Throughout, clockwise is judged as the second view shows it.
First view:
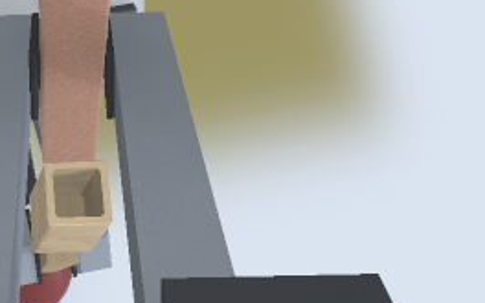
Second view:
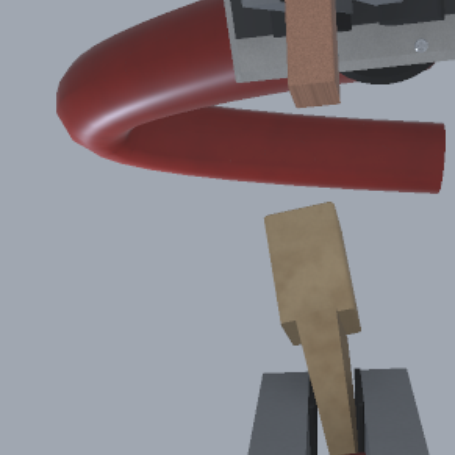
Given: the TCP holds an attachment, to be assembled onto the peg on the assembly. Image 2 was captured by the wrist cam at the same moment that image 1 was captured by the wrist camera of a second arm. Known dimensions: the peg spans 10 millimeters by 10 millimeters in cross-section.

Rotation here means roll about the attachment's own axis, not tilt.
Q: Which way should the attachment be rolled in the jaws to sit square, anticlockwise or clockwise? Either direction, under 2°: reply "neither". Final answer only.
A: clockwise

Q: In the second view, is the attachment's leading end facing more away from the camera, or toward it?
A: away

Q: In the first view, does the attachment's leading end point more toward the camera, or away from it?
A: toward
